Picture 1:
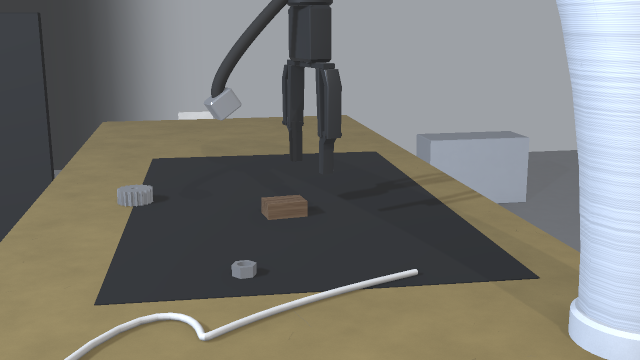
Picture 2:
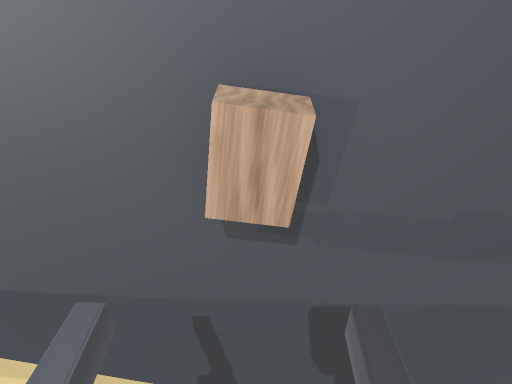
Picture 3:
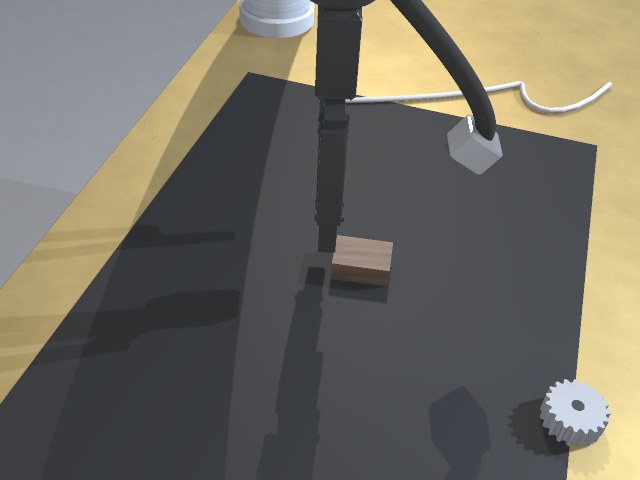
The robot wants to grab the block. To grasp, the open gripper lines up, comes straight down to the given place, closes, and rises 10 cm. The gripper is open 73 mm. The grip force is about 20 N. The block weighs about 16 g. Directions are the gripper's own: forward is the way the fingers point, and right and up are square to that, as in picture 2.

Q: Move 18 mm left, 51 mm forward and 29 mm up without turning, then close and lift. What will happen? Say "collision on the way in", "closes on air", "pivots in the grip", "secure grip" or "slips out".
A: collision on the way in

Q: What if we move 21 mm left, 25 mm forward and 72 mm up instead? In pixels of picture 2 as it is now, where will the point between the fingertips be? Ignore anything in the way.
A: [140, 51]

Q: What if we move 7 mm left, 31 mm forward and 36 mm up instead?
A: [209, 164]
